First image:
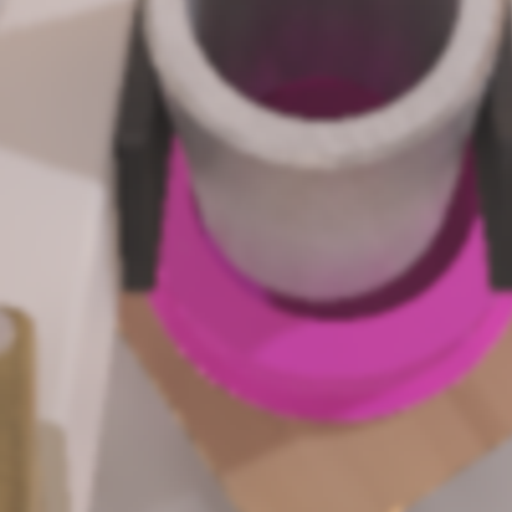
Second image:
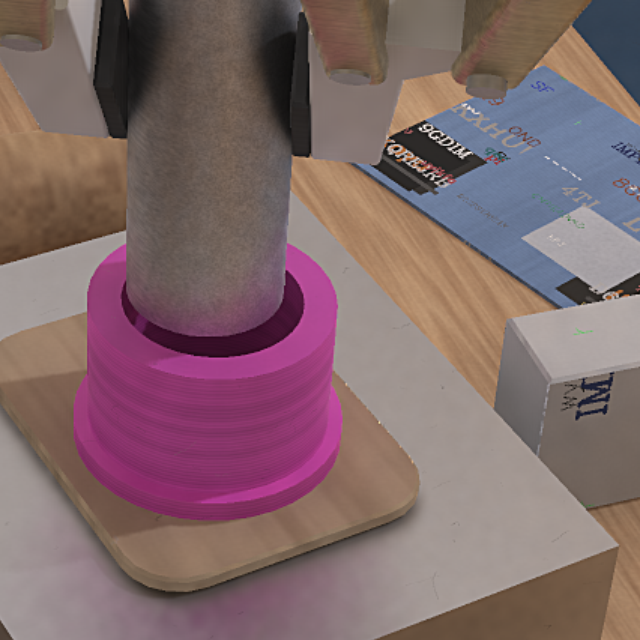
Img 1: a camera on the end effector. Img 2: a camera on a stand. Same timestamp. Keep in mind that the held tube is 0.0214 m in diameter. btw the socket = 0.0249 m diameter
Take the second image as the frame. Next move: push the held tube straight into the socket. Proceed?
Yes. It's lined up and straight, so push it straight in.
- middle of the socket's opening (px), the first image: (336, 176)
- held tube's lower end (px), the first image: (322, 172)
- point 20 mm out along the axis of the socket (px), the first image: (338, 127)
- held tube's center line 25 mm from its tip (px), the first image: (322, 108)
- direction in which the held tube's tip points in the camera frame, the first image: [0.02, 0.25, 0.97]
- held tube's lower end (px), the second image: (205, 287)
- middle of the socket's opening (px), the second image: (213, 299)
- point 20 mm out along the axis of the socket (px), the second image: (217, 179)
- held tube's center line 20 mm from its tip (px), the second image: (209, 165)
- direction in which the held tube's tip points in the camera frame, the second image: [-0.11, 0.72, 0.68]
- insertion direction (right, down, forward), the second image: [-0.11, 0.72, 0.68]
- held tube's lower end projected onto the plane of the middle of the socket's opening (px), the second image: (204, 298)
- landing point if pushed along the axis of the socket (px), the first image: (322, 176)
